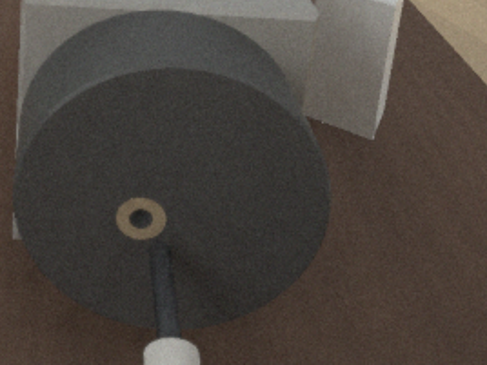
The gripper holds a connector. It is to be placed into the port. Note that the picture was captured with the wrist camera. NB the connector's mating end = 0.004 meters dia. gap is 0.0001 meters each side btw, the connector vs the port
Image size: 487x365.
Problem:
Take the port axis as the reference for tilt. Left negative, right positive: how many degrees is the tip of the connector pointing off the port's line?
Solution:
2°
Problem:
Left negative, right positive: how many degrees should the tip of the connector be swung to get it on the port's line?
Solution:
-2°
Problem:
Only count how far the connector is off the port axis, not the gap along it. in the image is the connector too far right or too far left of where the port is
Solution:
too far right
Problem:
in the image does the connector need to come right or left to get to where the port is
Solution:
left
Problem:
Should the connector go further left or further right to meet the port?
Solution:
left
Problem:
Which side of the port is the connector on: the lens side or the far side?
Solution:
the far side
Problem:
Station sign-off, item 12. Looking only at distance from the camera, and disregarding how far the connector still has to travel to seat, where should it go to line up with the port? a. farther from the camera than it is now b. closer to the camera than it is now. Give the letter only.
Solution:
b
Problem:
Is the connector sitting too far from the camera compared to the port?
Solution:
Yes
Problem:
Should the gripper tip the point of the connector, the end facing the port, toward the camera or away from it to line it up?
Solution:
Away from it
